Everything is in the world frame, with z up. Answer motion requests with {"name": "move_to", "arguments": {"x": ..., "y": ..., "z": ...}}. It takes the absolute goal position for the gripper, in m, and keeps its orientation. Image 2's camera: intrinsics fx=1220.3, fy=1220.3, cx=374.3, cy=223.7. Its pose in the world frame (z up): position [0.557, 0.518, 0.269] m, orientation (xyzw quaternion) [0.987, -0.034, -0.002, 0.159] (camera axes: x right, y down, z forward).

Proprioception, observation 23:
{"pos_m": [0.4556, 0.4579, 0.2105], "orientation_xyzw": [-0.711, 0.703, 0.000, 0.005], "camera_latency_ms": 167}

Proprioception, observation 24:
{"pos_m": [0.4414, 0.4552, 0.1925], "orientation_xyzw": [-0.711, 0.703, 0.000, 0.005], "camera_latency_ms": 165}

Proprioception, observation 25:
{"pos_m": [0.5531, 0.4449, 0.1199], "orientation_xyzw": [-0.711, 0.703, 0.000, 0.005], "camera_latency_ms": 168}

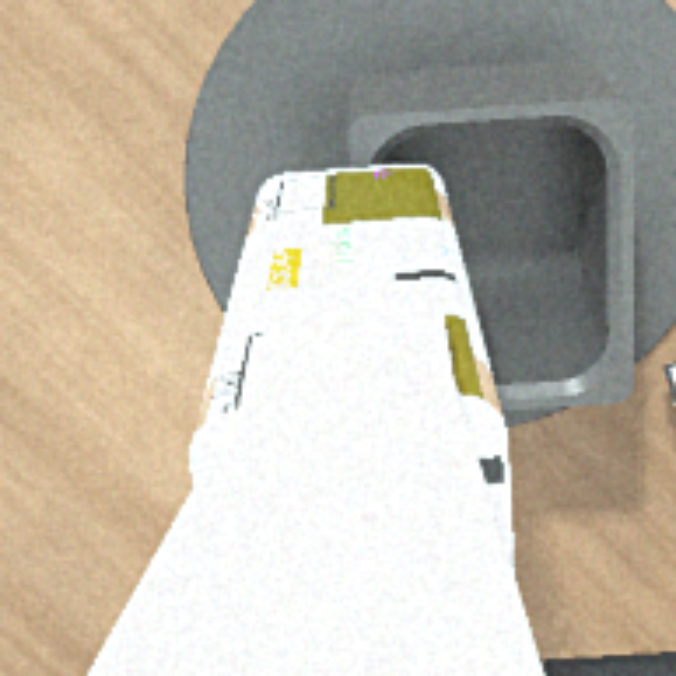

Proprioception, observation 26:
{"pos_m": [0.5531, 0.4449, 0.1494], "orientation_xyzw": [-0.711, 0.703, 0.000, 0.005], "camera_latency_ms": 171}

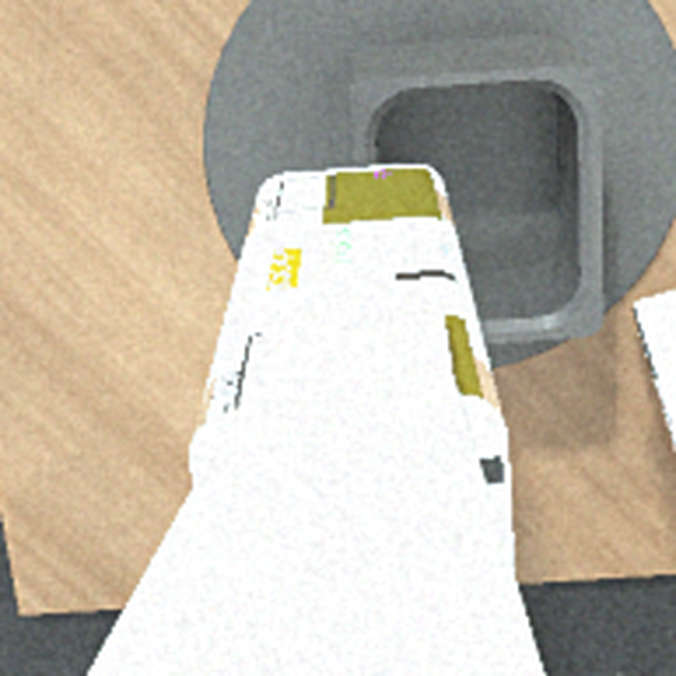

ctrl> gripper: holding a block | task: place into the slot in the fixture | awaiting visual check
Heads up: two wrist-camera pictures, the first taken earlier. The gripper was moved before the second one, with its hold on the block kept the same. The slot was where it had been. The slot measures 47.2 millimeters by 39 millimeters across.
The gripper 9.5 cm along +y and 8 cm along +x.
{"name": "move_to", "arguments": {"x": 0.6331, "y": 0.5399, "z": 0.1494}}
